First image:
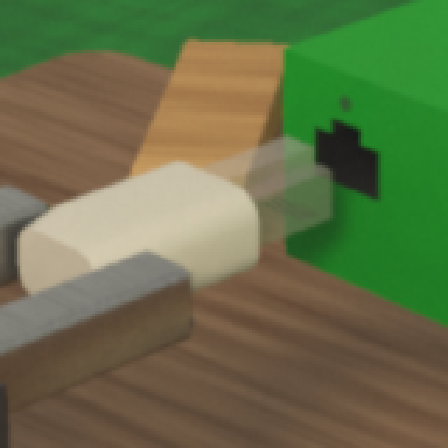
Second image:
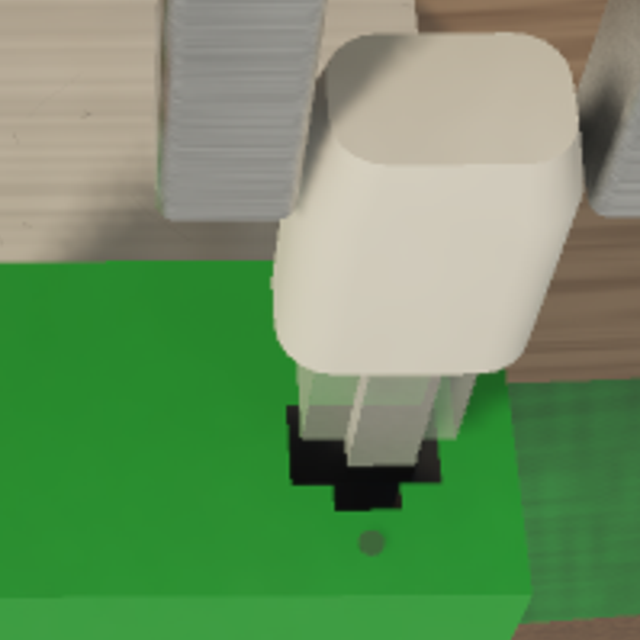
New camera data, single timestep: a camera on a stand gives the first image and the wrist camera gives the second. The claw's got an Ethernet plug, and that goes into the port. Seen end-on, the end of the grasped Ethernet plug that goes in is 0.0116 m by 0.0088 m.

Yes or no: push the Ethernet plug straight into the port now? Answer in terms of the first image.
Yes. It's lined up and straight, so guide it straight in.
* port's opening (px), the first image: (346, 163)
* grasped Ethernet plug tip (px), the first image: (301, 180)
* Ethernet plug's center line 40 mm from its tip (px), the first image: (59, 274)
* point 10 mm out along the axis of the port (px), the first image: (290, 185)
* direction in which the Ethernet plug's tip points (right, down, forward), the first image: [0.72, -0.29, 0.63]
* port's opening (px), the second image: (363, 444)
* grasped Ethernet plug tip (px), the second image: (375, 400)
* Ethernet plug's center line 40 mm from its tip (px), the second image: (450, 102)
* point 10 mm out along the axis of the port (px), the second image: (377, 387)
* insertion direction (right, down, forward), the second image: [0.01, 0.51, 0.86]
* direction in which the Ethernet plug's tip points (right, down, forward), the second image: [0.01, 0.51, 0.86]
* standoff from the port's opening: 7.9 mm
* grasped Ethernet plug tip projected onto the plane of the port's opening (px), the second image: (363, 445)
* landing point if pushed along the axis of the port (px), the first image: (346, 163)
